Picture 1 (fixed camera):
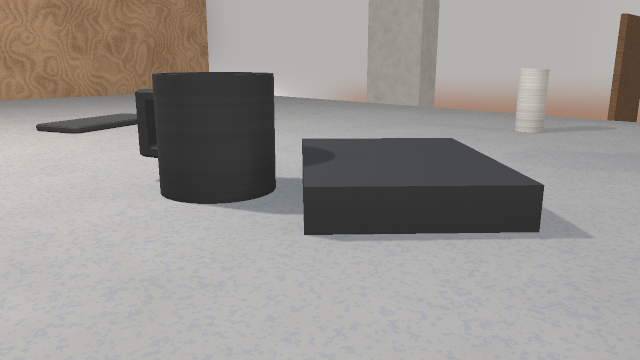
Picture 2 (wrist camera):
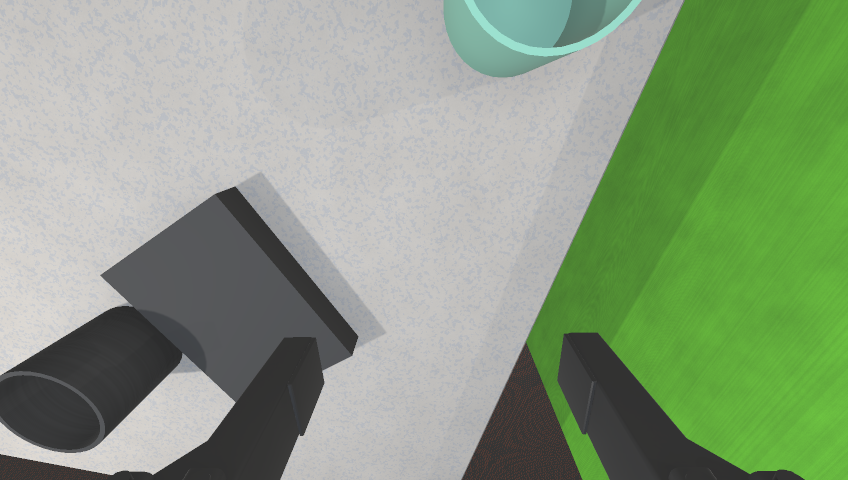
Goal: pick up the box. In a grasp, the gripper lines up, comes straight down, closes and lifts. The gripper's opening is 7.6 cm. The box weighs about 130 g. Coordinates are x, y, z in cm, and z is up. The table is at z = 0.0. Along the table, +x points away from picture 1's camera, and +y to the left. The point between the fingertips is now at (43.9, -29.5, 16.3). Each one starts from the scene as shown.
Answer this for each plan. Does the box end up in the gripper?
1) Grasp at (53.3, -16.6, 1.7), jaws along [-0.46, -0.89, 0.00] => No
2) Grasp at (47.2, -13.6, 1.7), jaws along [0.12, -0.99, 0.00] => No
